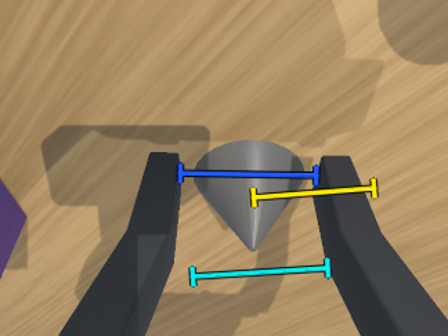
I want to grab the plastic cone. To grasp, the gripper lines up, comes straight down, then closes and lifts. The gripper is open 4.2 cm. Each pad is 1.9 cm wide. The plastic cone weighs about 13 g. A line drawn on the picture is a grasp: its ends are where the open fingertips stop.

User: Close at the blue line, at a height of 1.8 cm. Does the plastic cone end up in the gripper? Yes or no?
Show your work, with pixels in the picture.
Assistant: Open fingertips: [180, 173] and [316, 175]
Way in: clear.
Between the pads: nothing. They close 0.6 cm to the side of it.
Answer: No
